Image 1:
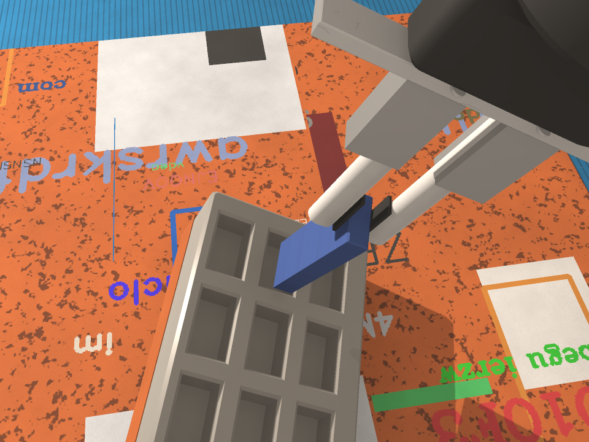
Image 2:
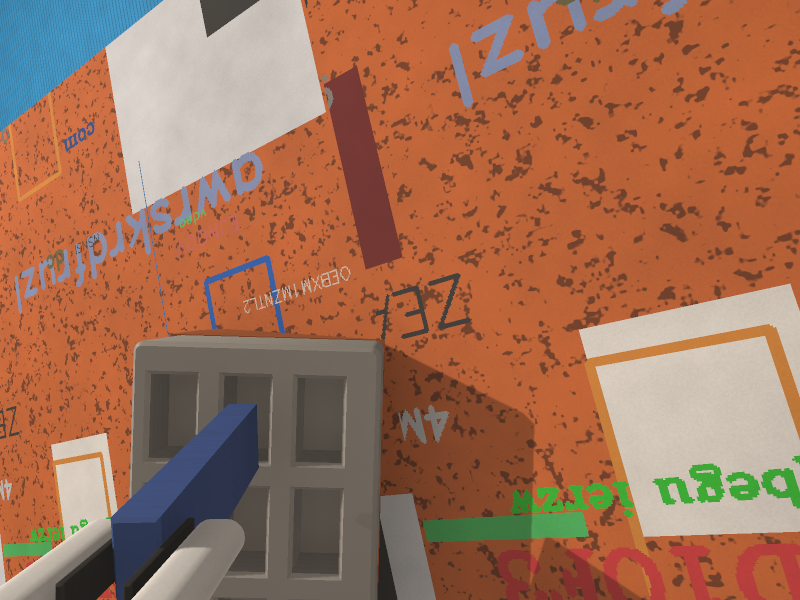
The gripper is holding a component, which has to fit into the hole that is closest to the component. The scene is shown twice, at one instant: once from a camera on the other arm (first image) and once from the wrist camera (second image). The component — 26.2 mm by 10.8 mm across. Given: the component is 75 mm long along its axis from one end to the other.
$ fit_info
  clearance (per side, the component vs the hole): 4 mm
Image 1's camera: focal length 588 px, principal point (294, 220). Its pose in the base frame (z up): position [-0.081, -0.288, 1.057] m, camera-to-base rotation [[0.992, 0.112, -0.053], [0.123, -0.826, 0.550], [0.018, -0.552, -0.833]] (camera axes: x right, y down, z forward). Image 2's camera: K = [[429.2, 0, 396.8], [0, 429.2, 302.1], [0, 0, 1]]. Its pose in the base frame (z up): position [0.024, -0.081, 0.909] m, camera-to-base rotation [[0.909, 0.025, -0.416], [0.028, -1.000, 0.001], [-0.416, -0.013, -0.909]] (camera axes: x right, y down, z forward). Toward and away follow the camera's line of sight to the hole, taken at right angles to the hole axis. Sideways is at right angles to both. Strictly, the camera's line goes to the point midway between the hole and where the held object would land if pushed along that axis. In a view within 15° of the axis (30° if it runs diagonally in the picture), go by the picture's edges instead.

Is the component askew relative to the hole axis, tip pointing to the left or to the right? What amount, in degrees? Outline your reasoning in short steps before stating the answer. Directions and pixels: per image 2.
Tip at (244, 435)
50 mm back along its center line: (187, 509)
If it were straight, that would be at (180, 490)
The difference has a component of 6.7 px to the right
At about 3.59 px/mm, that's 6.7 / 3.59 = 1.9 mm
Its back end leans asin(1.9 / 50) = 2° that way, so its tip points to the left
Answer: Left, 2 degrees
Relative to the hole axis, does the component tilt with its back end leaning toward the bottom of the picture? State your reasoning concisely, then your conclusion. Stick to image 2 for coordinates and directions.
Tip at (244, 435)
50 mm back along its center line: (187, 509)
If it were straight, that would be at (180, 490)
The difference has a component of 18.8 px toward the bottom of the picture
At about 3.59 px/mm, that's 18.8 / 3.59 = 5.2 mm
Its back end leans asin(5.2 / 50) = 6° that way, so its tip points toward the top of the picture
Answer: Yes
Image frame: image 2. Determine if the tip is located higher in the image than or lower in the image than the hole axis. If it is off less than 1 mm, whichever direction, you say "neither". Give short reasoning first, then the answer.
Tip at (244, 435), hole at (244, 419)
Gap along the axis ≈ 3.6 mm
Pushed straight in, it lands at (247, 432)
Its miss has a component of 13.2 px toward the bottom of the picture
Scale that way ≈ 2.48 px/mm
Offset = 13.2 / 2.48 = 5.3 mm
Answer: Lower
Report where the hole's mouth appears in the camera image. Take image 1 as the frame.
(281, 261)
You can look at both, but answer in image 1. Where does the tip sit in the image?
(285, 268)
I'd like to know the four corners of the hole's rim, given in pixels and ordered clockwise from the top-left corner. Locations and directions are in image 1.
(270, 230), (300, 240), (293, 294), (261, 284)
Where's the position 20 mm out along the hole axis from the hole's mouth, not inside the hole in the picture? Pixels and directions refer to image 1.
(297, 246)
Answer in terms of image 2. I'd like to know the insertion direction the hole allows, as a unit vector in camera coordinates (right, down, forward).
[0.00, 0.00, 1.00]
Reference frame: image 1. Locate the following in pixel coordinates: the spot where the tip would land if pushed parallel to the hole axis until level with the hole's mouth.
(282, 270)
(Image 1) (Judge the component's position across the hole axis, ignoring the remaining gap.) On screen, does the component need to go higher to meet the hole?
Yes
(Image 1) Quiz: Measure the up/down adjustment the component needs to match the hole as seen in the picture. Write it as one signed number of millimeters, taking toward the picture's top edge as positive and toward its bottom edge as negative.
+3.9 mm
